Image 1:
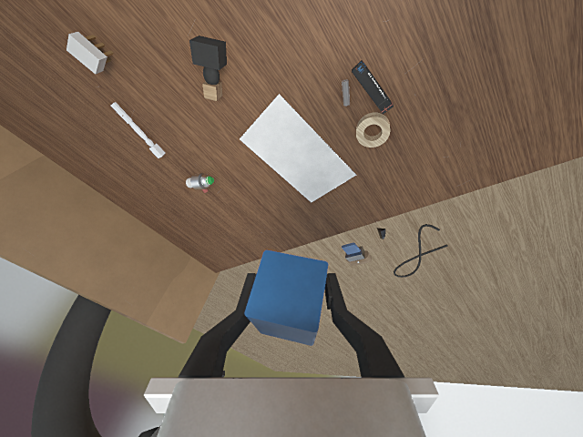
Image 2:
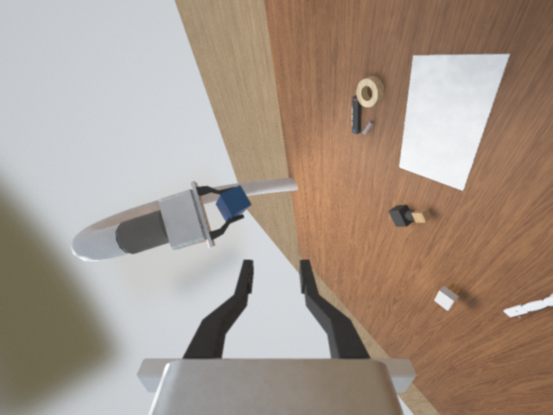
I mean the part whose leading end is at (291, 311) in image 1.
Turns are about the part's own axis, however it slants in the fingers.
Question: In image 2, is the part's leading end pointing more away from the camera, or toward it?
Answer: Toward

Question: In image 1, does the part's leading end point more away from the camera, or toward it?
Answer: Away

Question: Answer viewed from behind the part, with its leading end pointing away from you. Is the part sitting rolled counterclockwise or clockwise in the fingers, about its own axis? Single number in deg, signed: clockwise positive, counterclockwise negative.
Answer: 12.7

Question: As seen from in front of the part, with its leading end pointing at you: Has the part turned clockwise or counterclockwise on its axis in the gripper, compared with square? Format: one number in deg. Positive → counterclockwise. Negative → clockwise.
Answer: 12.7

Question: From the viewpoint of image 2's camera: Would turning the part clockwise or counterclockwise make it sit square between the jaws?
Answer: Clockwise
